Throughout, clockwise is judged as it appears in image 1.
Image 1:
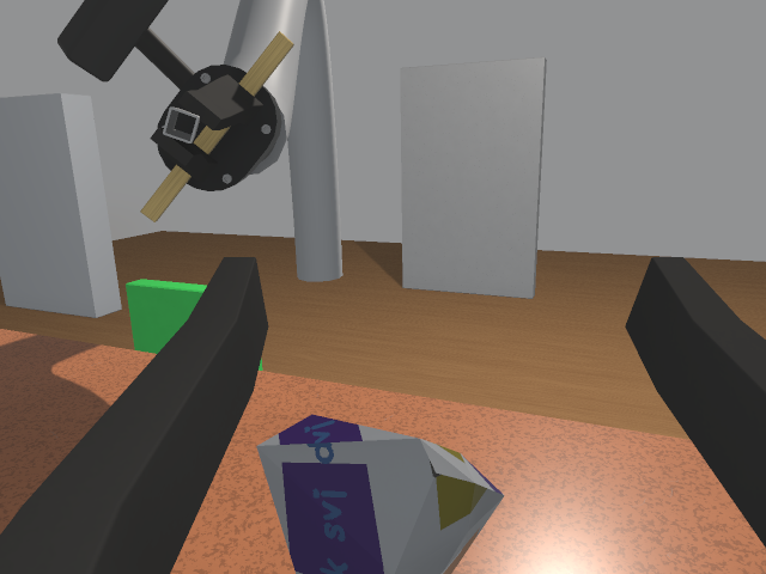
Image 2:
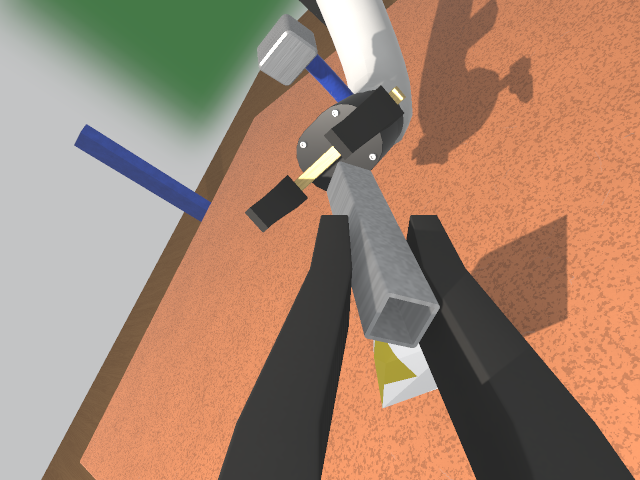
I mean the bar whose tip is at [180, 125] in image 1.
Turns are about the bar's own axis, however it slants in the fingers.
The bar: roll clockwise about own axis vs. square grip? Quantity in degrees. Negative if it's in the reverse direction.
-20
